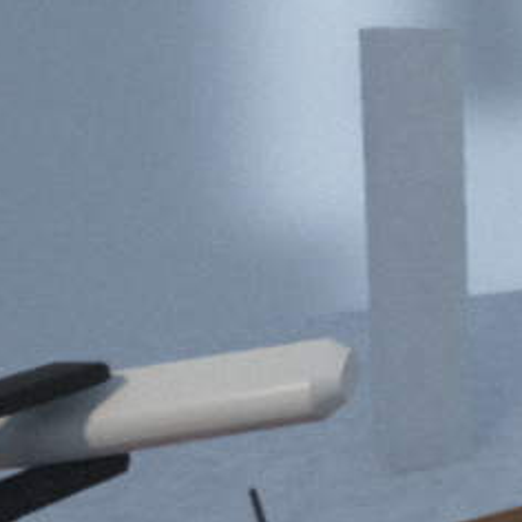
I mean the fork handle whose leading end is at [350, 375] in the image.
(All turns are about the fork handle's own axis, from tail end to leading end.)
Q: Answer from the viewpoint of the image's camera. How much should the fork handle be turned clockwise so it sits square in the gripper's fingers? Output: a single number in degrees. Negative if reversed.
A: 25.8

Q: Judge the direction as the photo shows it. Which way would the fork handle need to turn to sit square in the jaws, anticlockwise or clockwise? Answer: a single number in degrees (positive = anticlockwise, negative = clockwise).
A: -25.8

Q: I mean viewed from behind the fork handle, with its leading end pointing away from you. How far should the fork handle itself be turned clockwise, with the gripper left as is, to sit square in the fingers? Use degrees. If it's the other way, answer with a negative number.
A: -25.8

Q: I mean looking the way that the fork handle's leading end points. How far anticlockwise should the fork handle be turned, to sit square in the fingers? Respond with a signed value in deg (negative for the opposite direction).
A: 25.8
